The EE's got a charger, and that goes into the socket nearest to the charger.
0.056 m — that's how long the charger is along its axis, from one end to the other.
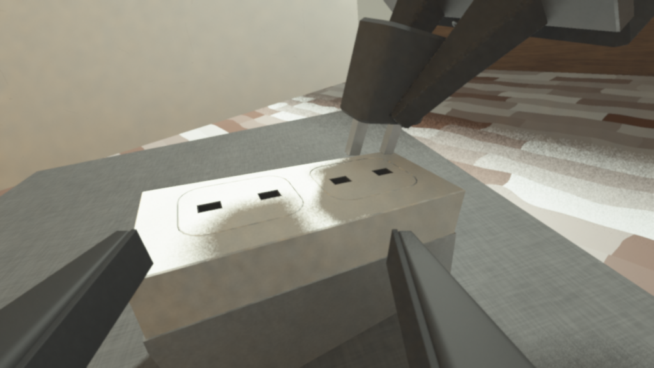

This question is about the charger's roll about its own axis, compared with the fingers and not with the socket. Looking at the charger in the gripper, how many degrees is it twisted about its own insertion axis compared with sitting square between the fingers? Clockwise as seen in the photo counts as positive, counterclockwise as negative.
-5°

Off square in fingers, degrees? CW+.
-5°

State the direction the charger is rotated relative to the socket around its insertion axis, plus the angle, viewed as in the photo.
counterclockwise, 5°

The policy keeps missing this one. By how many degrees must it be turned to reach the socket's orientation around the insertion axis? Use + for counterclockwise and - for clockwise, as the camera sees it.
-5°

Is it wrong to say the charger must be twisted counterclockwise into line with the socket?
Yes

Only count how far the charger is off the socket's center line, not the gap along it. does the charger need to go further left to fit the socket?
yes

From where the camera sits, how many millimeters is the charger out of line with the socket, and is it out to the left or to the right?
2.6 mm, to the right

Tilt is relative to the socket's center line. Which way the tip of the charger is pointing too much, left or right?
It points too much to the left.

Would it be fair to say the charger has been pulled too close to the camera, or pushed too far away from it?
pushed
